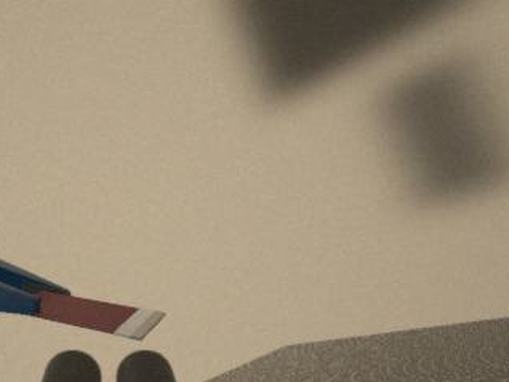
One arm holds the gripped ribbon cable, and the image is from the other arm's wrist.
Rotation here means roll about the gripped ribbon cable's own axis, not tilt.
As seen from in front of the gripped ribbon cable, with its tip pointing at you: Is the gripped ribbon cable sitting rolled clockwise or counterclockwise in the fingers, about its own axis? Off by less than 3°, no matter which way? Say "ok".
counterclockwise
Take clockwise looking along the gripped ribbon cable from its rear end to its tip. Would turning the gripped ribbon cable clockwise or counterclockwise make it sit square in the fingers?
counterclockwise
